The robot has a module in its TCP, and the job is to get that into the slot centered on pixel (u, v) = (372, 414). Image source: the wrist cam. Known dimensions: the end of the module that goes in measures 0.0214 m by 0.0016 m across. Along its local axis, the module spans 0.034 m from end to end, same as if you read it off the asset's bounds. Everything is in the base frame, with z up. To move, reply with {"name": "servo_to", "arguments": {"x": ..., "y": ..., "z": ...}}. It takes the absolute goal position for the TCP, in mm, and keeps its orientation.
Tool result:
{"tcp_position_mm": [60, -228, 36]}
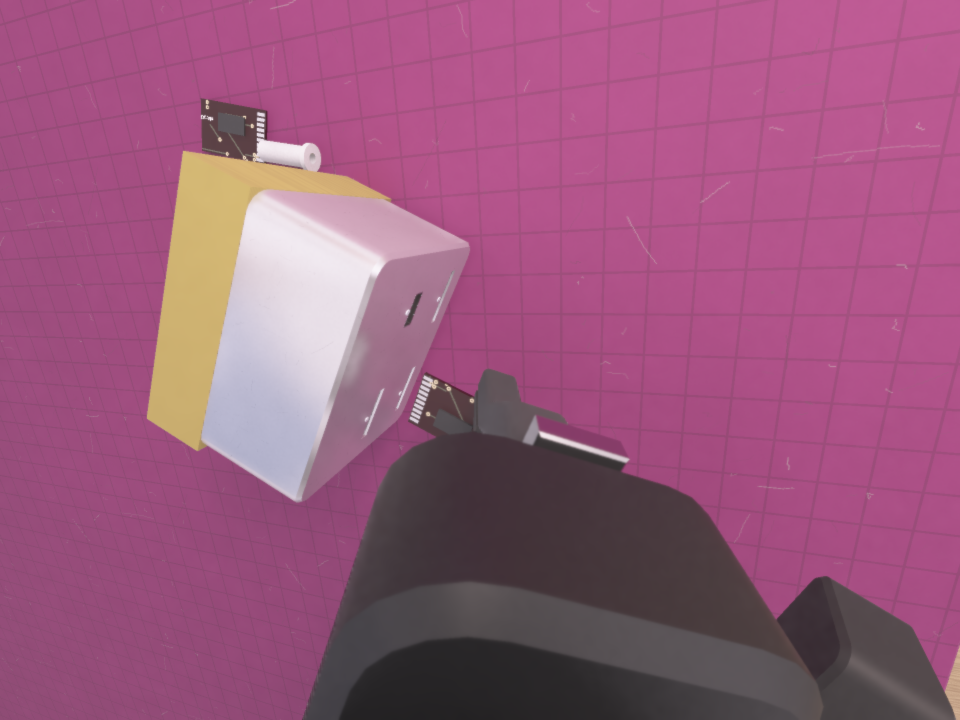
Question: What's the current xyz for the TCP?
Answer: [60, -228, 36]
